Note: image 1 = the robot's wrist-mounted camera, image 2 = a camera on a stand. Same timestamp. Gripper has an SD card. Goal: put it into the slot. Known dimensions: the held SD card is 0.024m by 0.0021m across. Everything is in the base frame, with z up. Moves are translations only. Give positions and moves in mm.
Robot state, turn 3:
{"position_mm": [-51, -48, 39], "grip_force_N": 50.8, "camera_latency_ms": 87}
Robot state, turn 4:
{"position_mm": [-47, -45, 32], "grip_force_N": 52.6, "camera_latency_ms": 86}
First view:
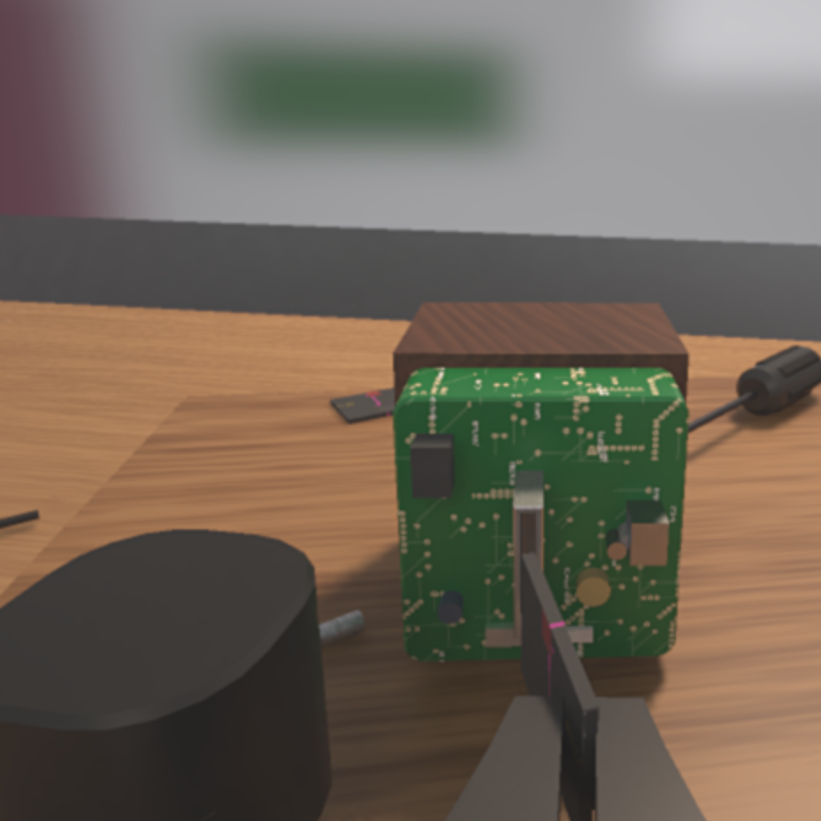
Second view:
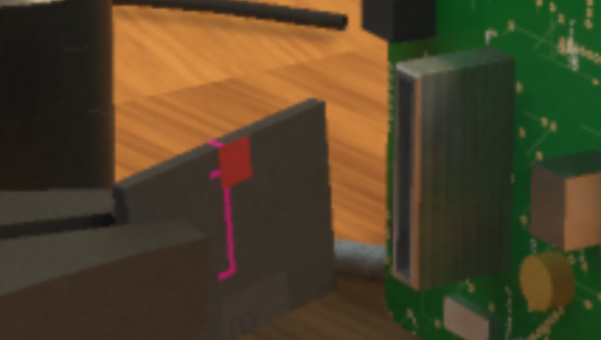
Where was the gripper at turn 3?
[-51, -48, 39]

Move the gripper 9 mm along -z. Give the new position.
[-47, -45, 23]
